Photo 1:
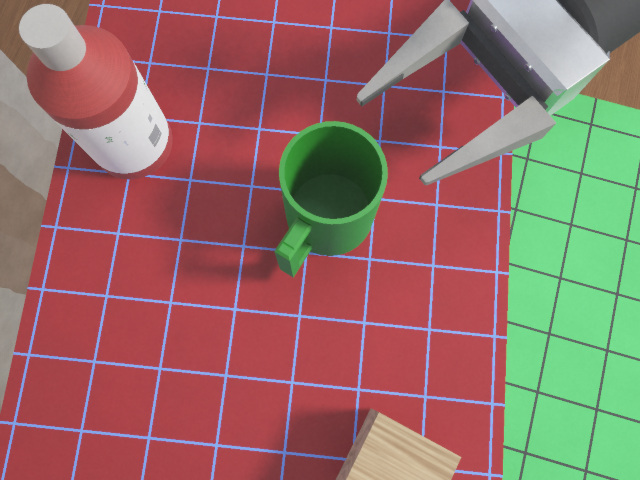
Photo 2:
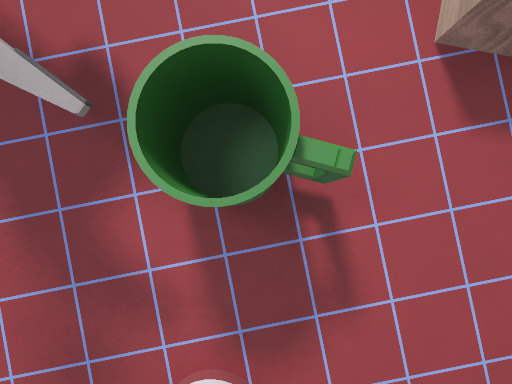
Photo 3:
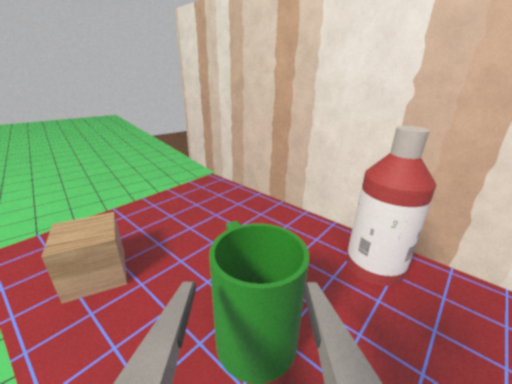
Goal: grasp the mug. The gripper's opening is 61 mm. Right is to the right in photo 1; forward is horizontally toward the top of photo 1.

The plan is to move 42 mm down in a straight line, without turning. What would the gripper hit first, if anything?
Nothing
